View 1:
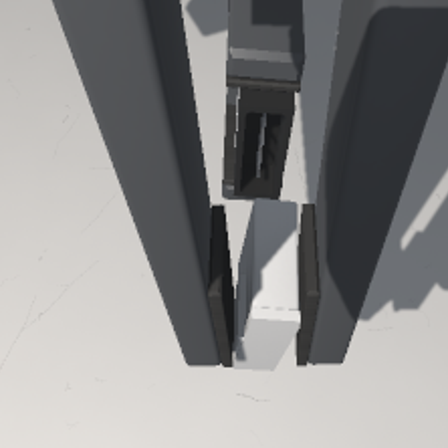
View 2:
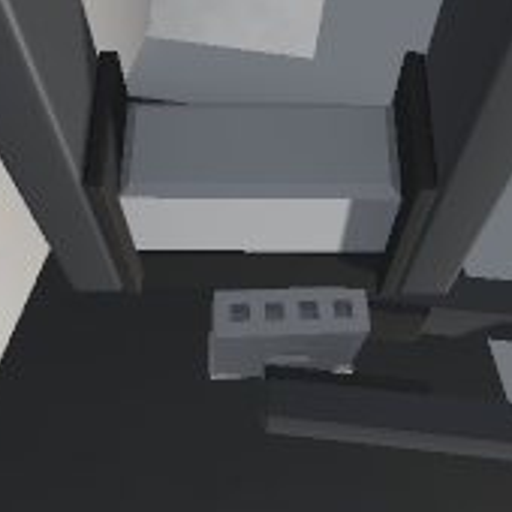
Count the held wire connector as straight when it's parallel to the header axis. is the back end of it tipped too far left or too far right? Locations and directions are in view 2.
left

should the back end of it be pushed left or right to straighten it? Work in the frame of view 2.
right

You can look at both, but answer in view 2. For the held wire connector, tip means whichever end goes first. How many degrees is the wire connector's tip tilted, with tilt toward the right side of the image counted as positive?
3°

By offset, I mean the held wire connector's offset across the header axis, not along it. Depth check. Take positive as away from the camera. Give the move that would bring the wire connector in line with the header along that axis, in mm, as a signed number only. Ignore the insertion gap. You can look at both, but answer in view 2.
-0.7

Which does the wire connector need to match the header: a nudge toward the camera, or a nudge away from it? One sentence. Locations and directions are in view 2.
It needs a nudge toward the camera.

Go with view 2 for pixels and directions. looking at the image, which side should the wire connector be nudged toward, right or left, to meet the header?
left

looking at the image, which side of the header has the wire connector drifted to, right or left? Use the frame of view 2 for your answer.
right

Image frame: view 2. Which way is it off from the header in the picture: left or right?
Right
